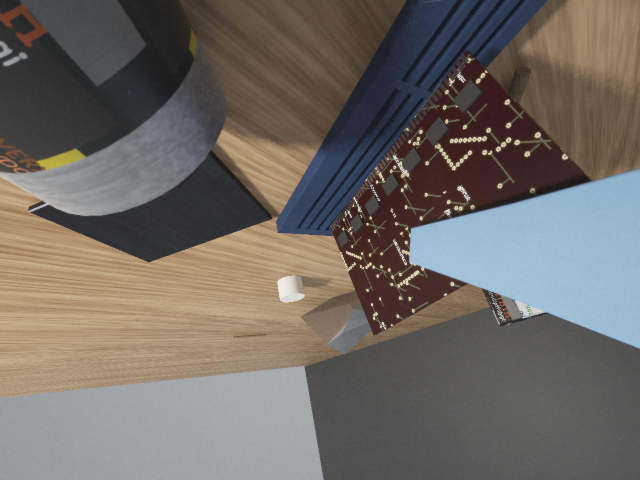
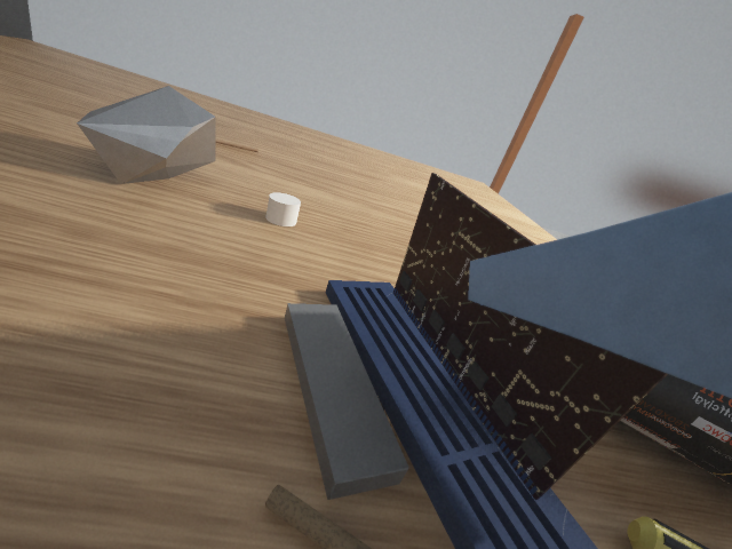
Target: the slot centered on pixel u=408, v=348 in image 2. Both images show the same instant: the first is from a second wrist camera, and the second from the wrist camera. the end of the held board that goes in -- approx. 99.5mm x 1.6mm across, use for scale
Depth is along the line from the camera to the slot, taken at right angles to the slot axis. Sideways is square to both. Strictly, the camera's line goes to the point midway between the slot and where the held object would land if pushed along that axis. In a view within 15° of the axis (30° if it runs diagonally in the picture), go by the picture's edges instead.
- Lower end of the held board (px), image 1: (380, 162)
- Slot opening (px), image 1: (347, 178)
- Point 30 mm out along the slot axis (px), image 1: (363, 226)
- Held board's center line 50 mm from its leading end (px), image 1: (435, 259)
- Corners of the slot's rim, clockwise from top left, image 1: (407, 94), (414, 97), (311, 228), (306, 228)
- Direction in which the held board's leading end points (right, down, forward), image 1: [-0.32, -0.84, 0.44]
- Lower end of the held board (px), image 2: (446, 369)
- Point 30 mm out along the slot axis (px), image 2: (432, 296)
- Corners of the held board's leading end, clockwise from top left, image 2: (394, 296), (397, 296), (532, 489), (528, 491)
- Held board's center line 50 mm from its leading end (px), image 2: (499, 266)
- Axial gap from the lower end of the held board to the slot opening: 11.2 mm
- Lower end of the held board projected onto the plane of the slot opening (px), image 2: (436, 388)
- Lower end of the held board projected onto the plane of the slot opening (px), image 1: (373, 144)
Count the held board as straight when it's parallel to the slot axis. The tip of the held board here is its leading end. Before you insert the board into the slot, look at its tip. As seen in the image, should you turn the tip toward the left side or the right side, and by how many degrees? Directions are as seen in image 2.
The left side, 2 degrees
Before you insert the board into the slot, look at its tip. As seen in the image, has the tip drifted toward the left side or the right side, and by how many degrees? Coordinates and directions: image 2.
The right side, 2 degrees
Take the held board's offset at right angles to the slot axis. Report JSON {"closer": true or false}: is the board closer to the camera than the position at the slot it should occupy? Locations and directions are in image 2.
{"closer": true}
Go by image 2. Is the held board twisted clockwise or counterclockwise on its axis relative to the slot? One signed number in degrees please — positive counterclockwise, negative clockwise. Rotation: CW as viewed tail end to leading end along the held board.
0
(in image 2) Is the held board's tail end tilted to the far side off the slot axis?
No
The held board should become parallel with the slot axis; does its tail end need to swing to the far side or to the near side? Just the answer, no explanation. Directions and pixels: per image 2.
Far side
